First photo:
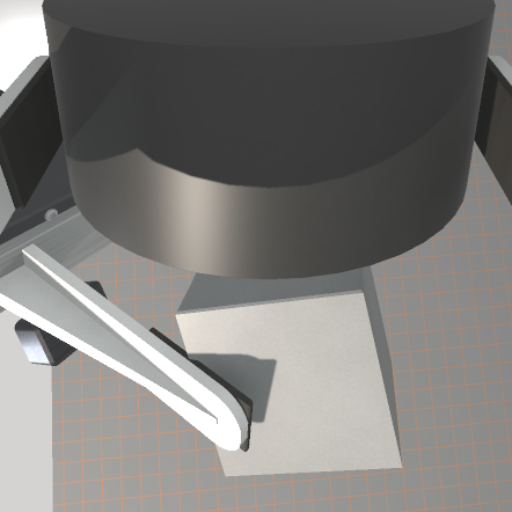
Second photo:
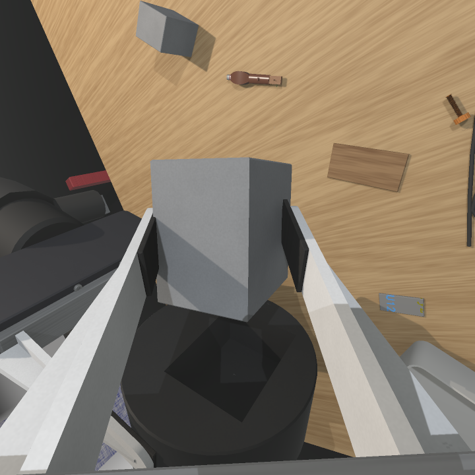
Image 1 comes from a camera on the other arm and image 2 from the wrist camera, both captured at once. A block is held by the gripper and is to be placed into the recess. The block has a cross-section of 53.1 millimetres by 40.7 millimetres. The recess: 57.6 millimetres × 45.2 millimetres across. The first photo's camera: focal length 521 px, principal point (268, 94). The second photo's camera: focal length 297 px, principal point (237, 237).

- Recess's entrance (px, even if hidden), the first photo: (277, 140)
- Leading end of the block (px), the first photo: (275, 261)
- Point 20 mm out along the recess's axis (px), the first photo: (276, 200)
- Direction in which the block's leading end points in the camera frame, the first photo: [-0.23, -0.95, -0.20]
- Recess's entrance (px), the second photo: (234, 352)
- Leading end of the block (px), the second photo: (229, 289)
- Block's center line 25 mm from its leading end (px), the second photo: (229, 237)
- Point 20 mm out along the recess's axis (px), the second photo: (234, 323)
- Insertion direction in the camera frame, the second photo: [-0.01, 0.88, 0.47]
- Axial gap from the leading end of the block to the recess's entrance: 40 mm
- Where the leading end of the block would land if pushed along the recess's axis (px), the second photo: (230, 350)
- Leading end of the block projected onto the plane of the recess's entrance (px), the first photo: (276, 144)
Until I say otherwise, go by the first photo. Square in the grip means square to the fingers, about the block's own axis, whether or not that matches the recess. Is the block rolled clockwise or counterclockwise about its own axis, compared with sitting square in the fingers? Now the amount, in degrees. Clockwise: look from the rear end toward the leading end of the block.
28 degrees clockwise
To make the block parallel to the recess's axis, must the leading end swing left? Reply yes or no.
No
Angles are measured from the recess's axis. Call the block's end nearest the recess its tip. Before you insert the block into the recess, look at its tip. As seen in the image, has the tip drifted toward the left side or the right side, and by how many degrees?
The left side, 14 degrees
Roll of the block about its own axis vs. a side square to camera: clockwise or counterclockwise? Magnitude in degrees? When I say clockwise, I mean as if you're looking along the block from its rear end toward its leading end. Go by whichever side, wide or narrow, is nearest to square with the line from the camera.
16 degrees counterclockwise
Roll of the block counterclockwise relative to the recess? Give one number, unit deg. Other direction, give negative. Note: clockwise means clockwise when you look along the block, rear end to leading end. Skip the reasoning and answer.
8
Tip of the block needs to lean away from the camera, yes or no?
No
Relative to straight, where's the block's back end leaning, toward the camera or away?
It's leaning toward the camera.
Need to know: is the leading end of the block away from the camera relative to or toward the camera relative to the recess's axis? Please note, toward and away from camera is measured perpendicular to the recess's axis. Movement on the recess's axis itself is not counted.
Toward
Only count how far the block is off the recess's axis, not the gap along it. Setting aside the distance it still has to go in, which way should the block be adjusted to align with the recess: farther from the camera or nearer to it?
Farther
